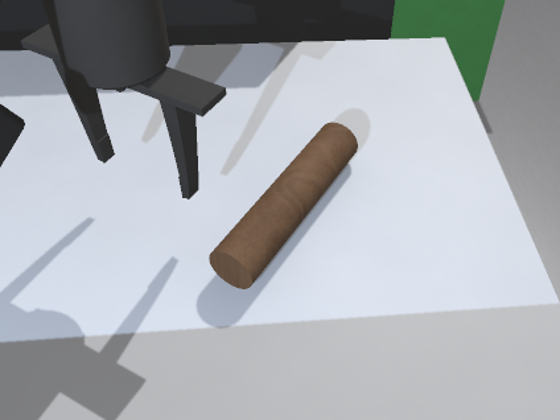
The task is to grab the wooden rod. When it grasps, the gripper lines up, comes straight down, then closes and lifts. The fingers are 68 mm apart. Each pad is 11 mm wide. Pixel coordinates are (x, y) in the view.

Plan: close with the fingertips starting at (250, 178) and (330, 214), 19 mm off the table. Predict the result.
It's held firmly, and lifts cleanly.
